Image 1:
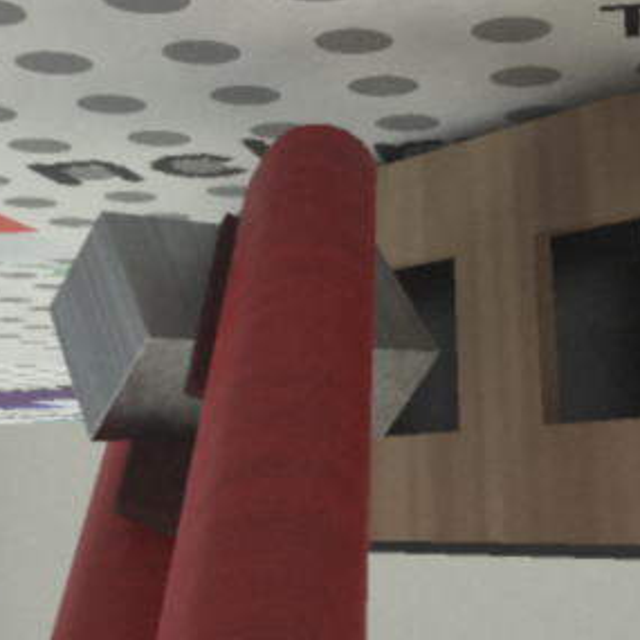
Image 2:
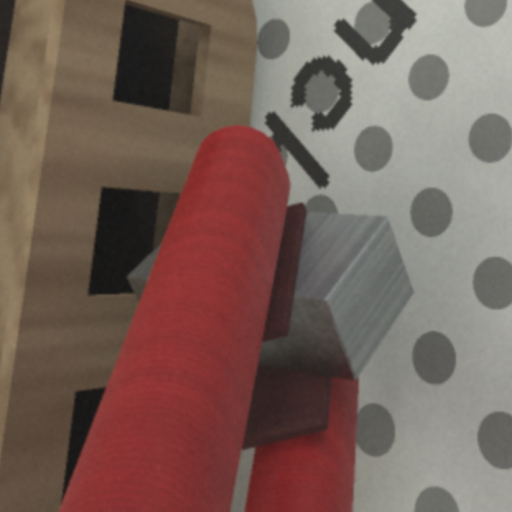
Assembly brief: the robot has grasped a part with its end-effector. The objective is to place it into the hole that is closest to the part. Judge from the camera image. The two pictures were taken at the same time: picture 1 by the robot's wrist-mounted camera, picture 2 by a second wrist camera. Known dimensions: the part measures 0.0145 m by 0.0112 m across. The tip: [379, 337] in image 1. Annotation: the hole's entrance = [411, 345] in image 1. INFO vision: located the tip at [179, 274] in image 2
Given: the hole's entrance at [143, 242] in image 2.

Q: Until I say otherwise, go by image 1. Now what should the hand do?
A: Turn the part 39° clockwise, as seen from its rear end. Shift the part 0.36 cm away from the camera. Then push it straight in.

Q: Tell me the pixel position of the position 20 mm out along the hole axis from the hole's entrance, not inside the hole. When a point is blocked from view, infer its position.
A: [246, 333]

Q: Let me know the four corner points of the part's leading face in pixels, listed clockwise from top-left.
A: [376, 241], [442, 352], [383, 439], [323, 325]

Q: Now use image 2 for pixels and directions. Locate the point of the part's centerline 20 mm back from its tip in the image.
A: [301, 288]

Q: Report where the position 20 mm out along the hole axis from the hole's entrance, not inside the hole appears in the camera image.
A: [259, 251]

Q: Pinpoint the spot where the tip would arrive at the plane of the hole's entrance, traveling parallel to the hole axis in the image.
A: [140, 270]

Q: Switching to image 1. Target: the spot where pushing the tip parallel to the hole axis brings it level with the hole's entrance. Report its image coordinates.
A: [435, 341]

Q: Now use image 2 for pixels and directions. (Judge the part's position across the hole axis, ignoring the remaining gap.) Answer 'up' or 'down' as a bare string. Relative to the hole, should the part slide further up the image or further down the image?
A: up
